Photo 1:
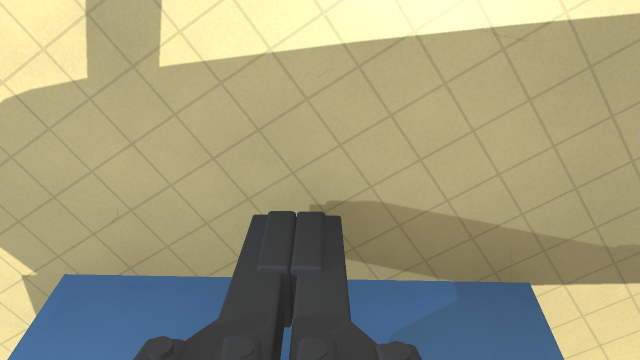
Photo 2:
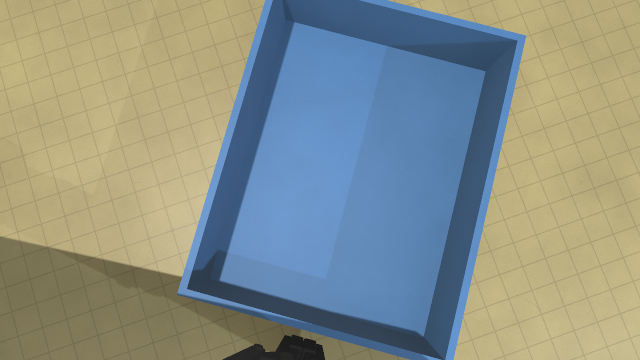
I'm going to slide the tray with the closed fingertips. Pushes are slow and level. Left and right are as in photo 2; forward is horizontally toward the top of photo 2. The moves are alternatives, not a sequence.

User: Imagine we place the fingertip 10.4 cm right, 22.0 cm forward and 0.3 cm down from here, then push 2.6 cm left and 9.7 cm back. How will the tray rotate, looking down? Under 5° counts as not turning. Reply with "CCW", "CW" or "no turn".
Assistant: CW

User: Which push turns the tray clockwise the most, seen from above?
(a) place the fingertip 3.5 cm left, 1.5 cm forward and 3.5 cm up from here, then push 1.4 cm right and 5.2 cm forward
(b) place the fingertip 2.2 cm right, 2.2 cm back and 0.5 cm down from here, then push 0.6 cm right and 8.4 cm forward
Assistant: (a)

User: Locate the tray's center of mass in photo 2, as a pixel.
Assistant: (353, 169)

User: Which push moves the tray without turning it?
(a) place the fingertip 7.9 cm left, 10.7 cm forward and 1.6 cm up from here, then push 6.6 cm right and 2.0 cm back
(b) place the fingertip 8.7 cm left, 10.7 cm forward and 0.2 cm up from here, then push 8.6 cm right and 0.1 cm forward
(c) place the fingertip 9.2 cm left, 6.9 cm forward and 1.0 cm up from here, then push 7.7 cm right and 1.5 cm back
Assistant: (b)

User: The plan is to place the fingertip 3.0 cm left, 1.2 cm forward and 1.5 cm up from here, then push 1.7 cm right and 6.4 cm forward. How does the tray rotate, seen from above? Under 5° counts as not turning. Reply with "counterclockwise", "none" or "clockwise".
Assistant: clockwise

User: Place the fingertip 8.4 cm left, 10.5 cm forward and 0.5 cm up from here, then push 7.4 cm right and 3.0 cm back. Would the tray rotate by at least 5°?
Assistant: Yes

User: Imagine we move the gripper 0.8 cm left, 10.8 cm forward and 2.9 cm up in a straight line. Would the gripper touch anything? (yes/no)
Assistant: yes
